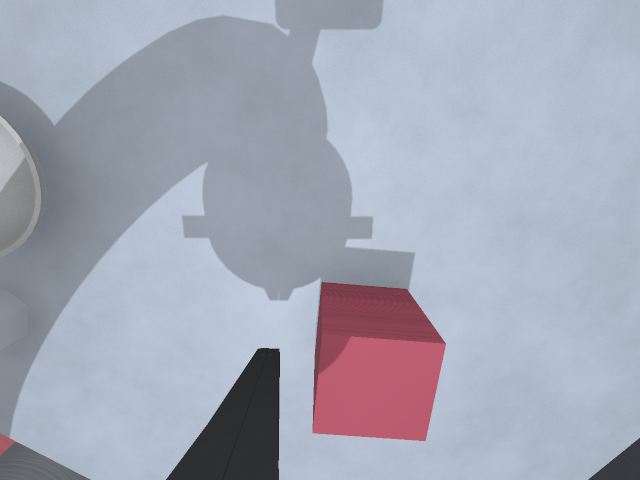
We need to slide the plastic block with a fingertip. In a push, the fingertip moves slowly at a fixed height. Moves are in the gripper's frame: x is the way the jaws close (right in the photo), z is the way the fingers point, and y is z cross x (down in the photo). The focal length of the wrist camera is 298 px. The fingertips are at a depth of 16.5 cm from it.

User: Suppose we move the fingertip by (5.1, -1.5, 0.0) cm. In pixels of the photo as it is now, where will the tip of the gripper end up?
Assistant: (363, 327)

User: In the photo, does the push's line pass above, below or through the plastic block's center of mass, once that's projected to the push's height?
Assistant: Above it

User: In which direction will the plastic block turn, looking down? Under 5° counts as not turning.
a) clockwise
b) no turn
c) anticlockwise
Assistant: a

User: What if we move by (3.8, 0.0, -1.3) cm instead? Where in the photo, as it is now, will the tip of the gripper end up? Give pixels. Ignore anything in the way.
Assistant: (339, 368)

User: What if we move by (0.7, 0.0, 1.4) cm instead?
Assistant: (285, 338)
